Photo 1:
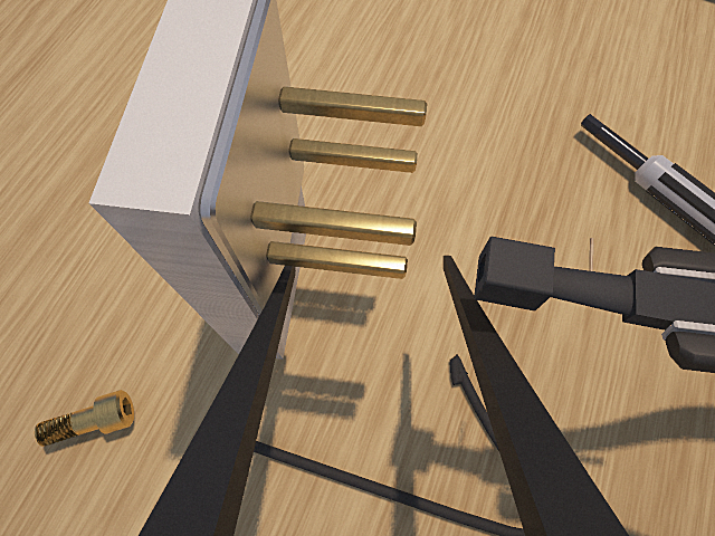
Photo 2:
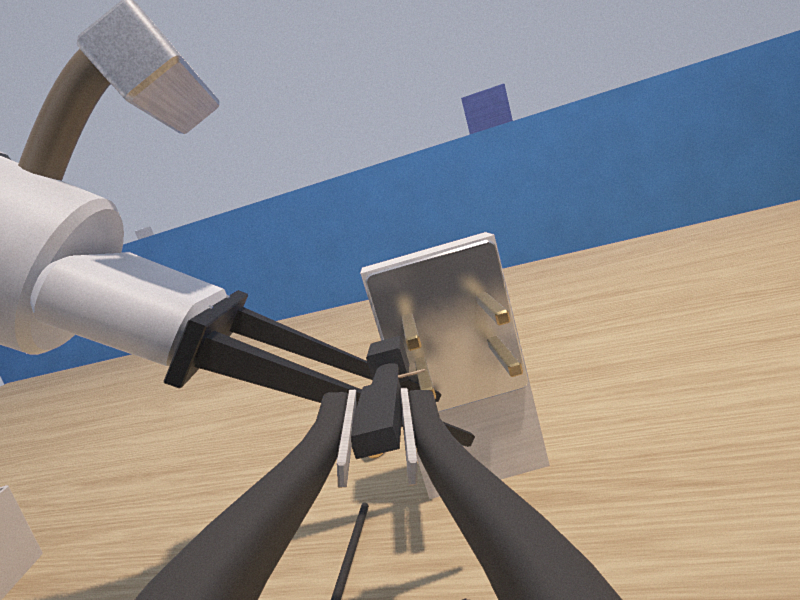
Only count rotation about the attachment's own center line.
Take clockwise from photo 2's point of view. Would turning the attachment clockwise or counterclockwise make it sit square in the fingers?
Clockwise
